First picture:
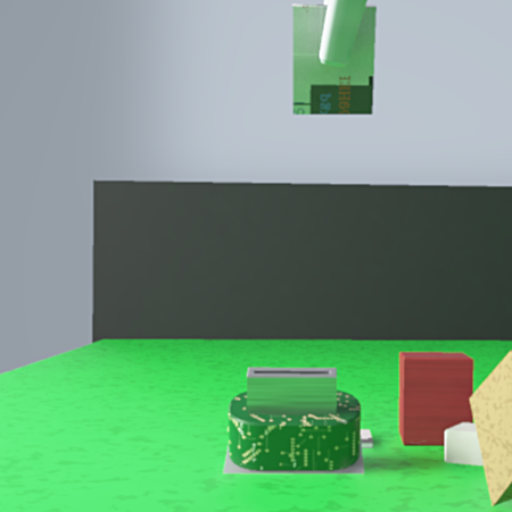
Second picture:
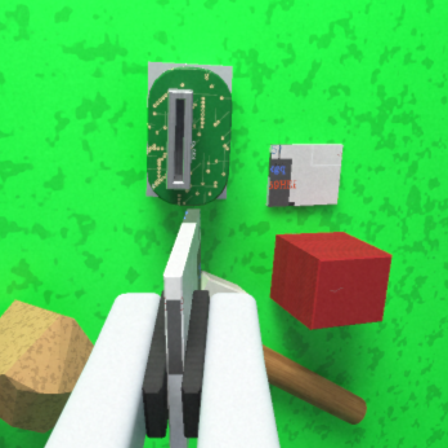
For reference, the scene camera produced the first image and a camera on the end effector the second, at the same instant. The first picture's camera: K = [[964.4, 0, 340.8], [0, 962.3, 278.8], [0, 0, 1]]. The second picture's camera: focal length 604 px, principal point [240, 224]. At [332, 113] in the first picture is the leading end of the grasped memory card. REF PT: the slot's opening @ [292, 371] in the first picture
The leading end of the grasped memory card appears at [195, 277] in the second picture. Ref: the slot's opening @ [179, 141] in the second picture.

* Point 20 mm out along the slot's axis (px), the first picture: [292, 314]
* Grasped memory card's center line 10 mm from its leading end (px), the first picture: [333, 80]
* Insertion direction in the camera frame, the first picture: [-0.02, 0.95, 0.32]
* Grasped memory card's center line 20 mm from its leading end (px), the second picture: [184, 328]
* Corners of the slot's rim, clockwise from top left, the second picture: [176, 99], [184, 99], [182, 182], [173, 181]
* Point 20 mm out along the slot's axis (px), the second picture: [179, 151]
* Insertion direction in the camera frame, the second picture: [-0.10, -0.26, 0.96]
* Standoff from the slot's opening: 84 mm
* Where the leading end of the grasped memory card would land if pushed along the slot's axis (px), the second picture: [188, 182]
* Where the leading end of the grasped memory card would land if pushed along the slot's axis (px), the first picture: [329, 368]
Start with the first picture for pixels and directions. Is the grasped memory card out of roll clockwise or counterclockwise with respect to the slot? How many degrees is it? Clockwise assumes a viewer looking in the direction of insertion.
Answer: 3° counterclockwise
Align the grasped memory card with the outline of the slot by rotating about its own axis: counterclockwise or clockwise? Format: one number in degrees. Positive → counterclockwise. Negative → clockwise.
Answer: -3
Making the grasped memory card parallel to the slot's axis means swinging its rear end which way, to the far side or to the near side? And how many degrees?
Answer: 6° to the far side
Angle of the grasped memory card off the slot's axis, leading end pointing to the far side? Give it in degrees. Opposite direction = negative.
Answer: 6
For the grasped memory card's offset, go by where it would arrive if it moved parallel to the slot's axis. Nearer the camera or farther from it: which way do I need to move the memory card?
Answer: Nearer the camera.
